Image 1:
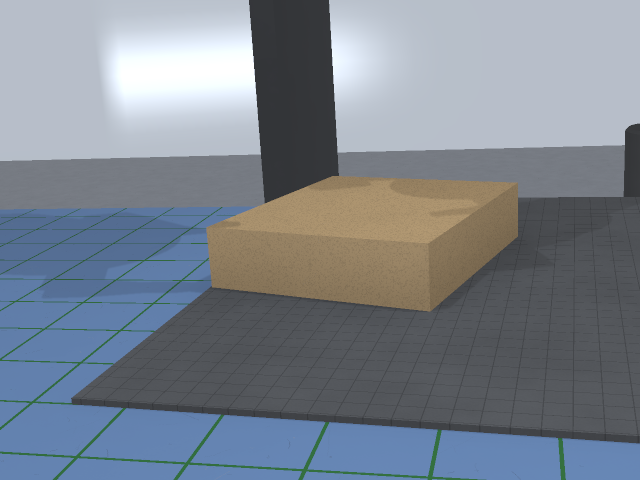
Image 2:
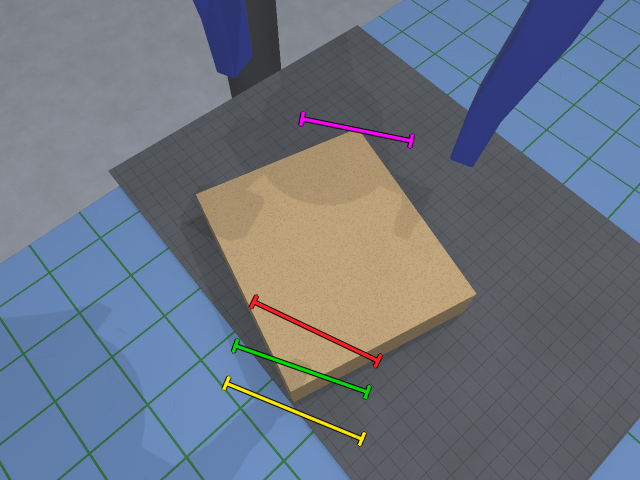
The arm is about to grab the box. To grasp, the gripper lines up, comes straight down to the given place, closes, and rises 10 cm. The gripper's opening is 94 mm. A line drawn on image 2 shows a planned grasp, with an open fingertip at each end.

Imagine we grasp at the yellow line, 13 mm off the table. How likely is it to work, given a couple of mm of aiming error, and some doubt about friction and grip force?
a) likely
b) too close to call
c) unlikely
c
